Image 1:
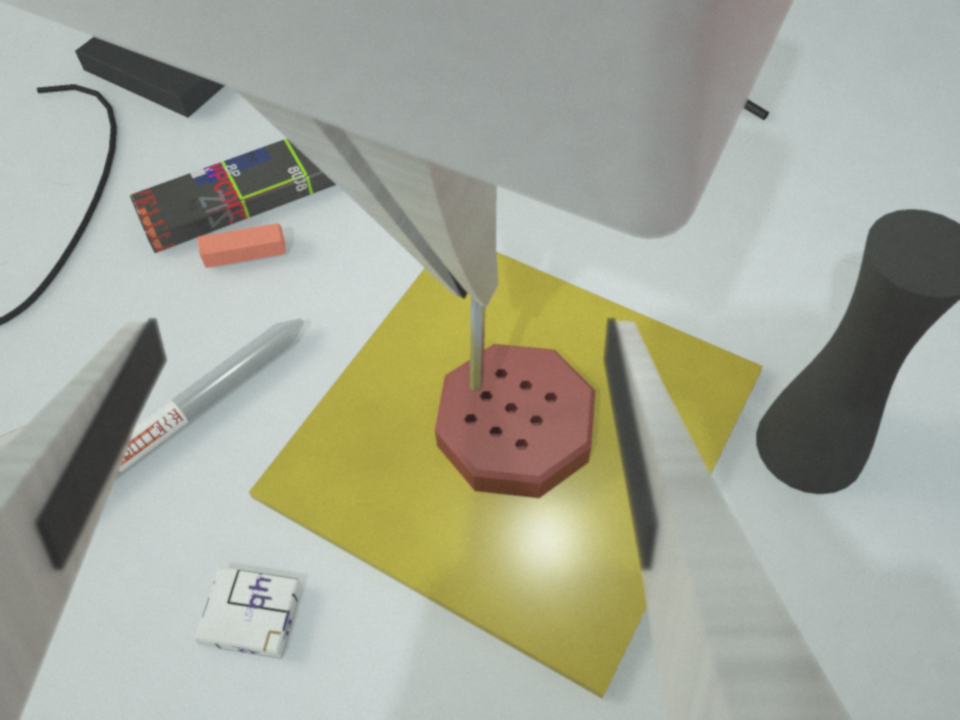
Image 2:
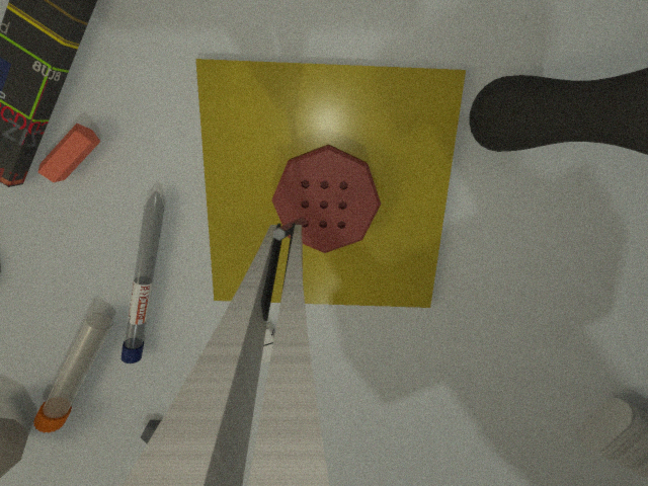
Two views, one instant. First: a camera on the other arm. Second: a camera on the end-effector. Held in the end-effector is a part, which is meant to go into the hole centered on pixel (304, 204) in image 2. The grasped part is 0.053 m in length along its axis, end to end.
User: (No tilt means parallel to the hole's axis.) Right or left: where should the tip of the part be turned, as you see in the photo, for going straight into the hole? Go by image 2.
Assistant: left
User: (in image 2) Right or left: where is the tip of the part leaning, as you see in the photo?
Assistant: right
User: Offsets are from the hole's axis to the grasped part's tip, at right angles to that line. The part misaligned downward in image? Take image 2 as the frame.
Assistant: Yes
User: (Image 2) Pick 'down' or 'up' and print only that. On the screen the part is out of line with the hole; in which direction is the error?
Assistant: down
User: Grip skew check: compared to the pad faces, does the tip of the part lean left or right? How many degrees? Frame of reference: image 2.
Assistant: right, 3.6°
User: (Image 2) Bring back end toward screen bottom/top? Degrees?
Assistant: Toward screen bottom, 11.5°
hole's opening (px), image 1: (486, 396)
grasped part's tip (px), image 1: (476, 387)
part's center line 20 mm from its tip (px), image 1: (477, 339)
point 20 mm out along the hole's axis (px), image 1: (485, 361)
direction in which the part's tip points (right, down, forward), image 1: [-0.02, 0.71, 0.70]
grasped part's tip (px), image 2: (302, 221)
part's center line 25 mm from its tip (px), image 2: (293, 226)
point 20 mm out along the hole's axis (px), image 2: (302, 214)
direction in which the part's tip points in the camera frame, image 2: [0.06, -0.12, 0.99]
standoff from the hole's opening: 12.0 mm
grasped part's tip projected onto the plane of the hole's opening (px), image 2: (304, 214)
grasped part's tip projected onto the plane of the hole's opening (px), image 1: (477, 407)
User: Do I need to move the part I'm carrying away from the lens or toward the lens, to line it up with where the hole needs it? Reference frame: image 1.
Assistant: I need to move it away from the lens.
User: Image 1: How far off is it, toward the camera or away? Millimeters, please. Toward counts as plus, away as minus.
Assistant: +4.1 mm
